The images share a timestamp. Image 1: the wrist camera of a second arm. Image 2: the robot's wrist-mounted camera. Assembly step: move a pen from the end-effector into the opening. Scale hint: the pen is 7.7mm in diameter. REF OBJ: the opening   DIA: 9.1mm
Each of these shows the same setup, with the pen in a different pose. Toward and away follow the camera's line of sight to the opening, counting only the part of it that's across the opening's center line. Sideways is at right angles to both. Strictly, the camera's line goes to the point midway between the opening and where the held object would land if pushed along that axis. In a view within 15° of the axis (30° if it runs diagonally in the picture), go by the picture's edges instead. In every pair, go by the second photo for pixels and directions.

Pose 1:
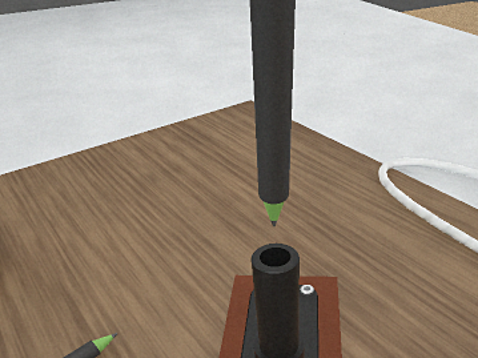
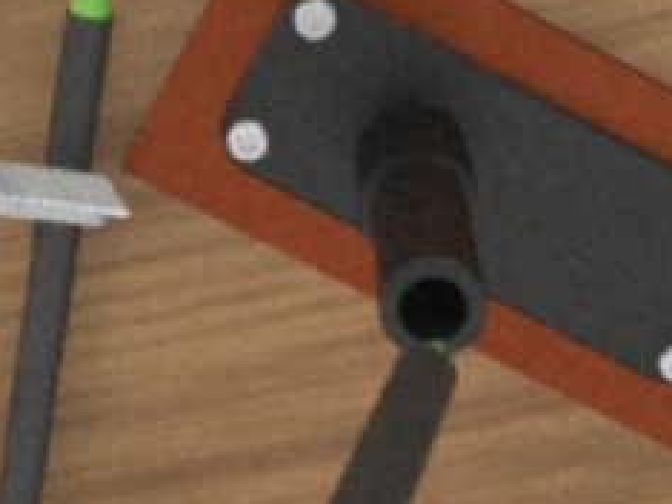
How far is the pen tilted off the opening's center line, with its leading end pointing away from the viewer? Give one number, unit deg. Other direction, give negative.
5

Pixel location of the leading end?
(438, 343)

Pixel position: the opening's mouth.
(433, 309)

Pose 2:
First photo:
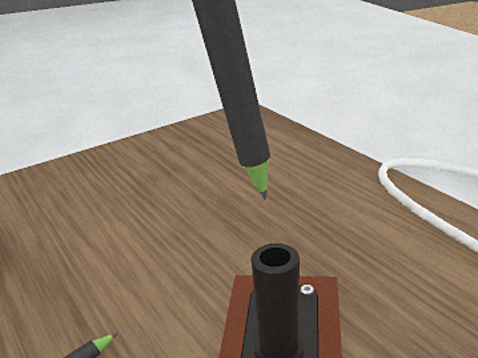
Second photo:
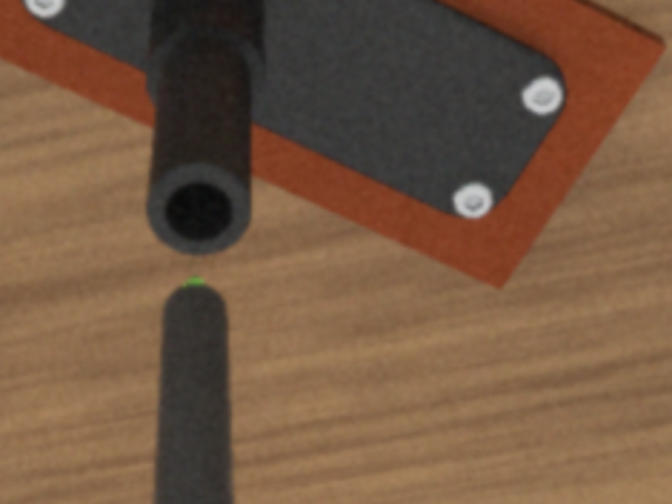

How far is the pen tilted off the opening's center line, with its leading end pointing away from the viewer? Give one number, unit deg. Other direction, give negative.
10

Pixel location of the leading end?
(195, 277)

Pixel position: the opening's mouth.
(199, 211)

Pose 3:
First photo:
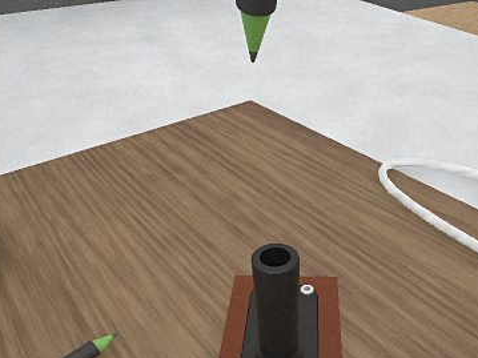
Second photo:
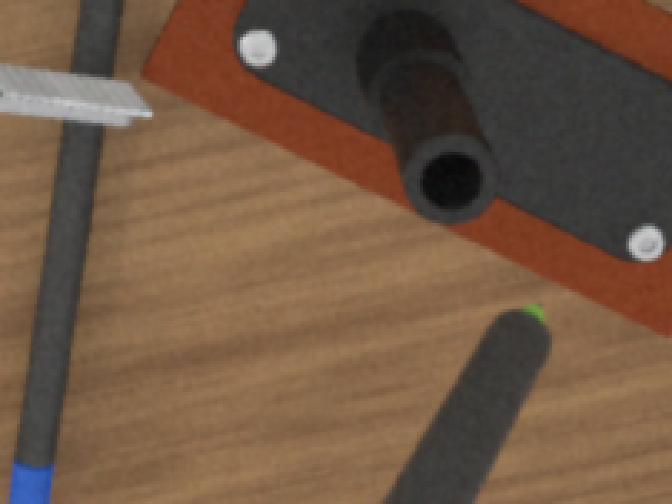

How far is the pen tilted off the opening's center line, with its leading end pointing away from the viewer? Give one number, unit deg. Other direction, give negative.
9

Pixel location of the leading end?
(538, 305)

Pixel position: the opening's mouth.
(452, 181)

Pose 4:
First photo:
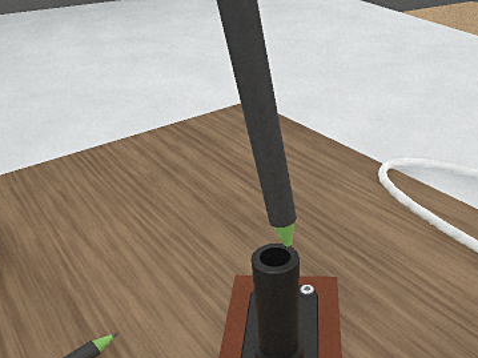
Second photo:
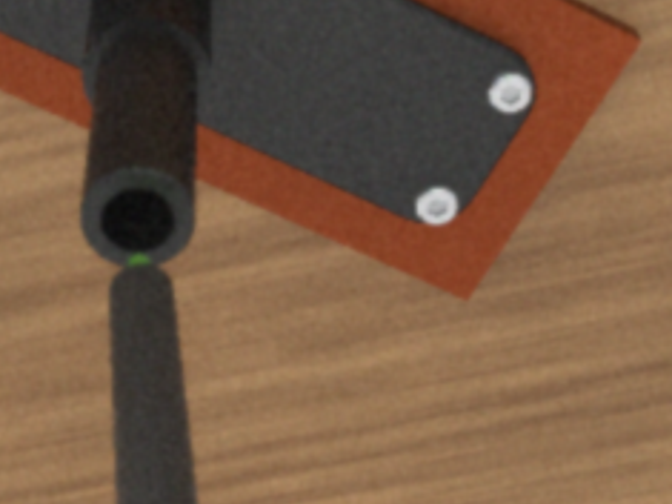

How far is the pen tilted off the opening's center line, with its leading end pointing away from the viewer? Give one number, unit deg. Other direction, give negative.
8

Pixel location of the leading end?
(138, 255)

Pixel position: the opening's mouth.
(137, 220)

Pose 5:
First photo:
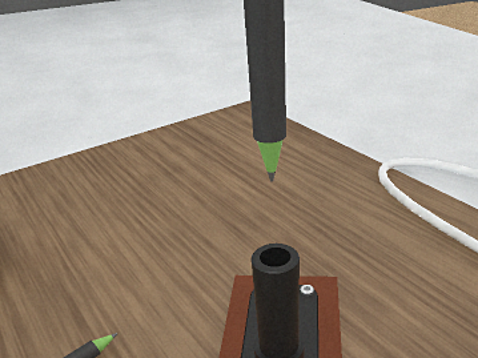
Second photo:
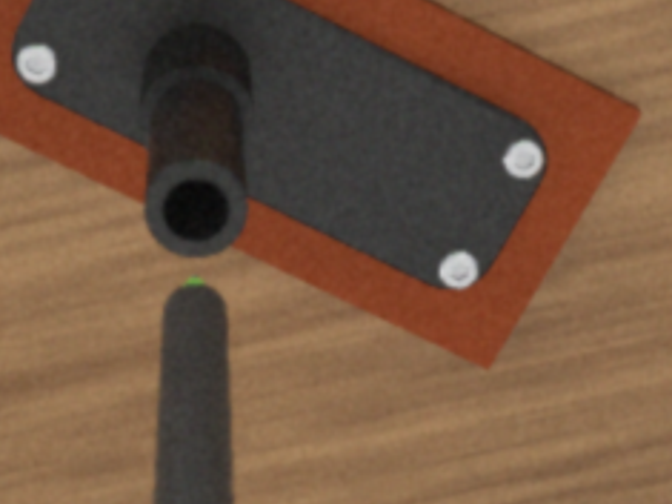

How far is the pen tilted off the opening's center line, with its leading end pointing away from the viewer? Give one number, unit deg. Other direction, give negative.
0

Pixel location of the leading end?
(195, 277)

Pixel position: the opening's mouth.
(196, 210)

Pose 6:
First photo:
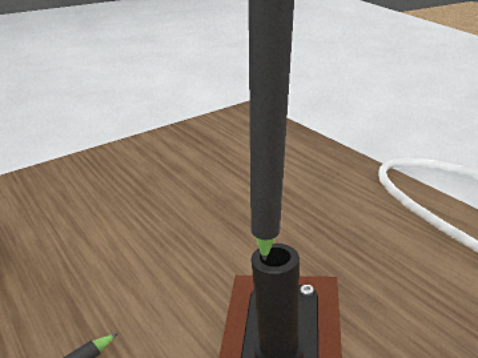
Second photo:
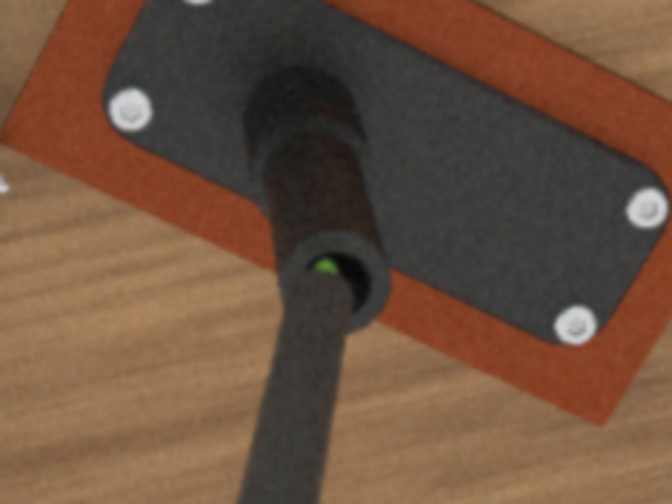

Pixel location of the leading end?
(327, 261)

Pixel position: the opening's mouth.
(335, 285)
